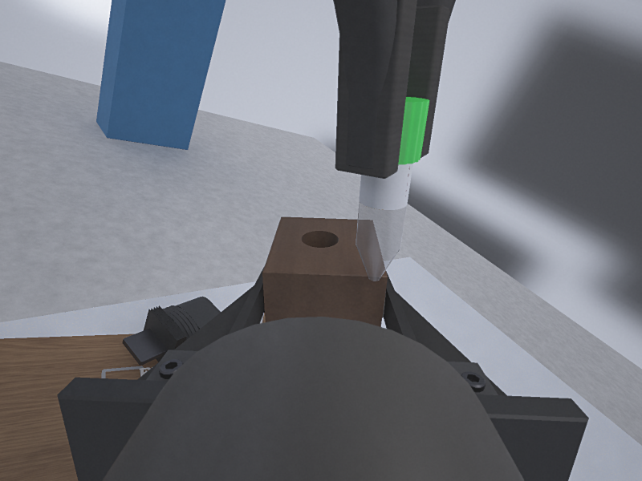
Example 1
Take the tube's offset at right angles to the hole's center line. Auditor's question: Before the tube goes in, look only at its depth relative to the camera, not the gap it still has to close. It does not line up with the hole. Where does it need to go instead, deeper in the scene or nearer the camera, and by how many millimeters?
Deeper in the scene, 26.5 mm
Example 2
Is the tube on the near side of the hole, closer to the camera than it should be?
Yes
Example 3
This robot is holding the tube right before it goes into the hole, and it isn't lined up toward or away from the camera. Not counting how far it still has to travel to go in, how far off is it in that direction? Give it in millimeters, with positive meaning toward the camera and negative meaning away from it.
+26.5 mm
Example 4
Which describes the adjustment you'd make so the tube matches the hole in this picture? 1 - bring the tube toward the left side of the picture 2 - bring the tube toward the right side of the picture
1
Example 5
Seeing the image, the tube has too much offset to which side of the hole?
The right
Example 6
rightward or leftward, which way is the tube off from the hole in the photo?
rightward
